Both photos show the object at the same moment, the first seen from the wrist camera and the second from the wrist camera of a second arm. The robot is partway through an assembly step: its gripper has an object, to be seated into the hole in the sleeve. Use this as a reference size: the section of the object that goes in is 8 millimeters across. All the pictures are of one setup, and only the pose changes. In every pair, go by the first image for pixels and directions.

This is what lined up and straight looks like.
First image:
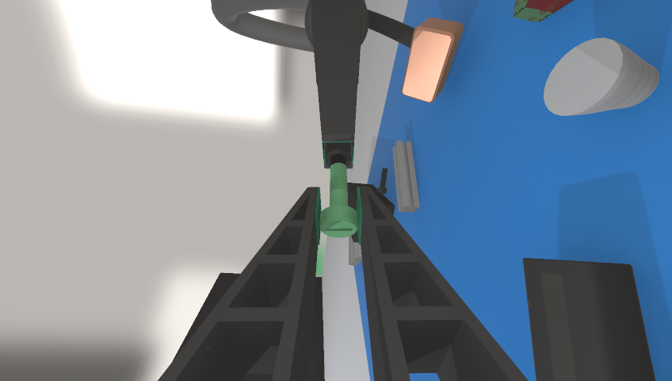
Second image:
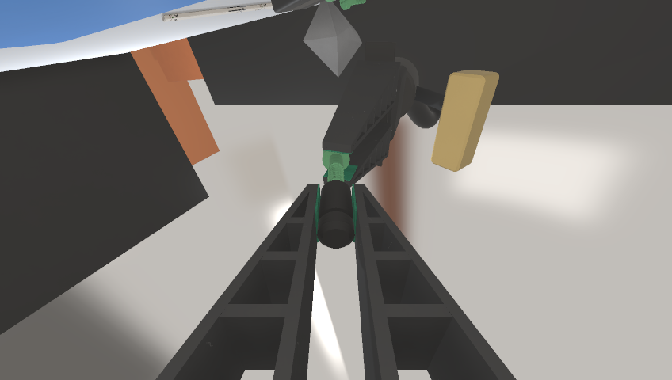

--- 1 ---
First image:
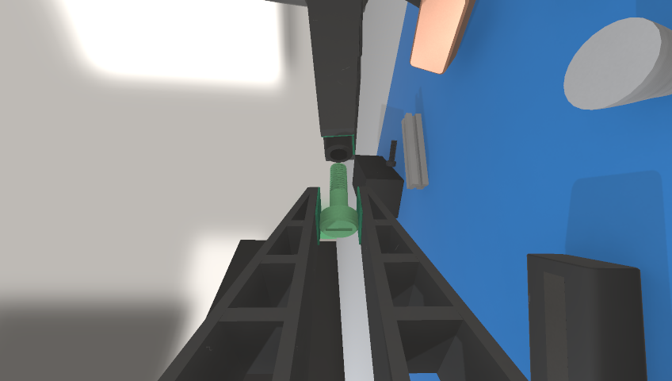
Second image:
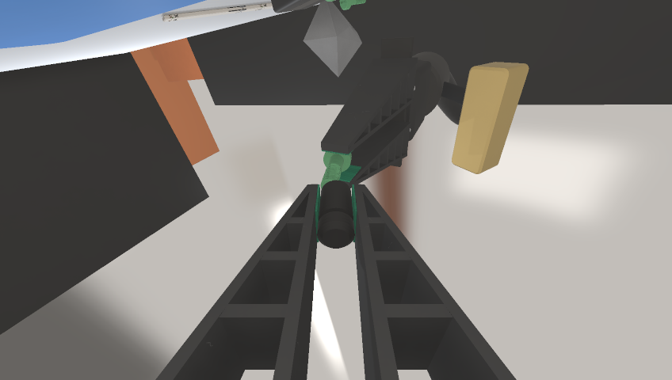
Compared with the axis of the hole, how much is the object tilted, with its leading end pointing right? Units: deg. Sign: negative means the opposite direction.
0.0

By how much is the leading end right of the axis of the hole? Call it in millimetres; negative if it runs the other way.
0

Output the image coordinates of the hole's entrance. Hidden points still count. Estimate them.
[338, 154]
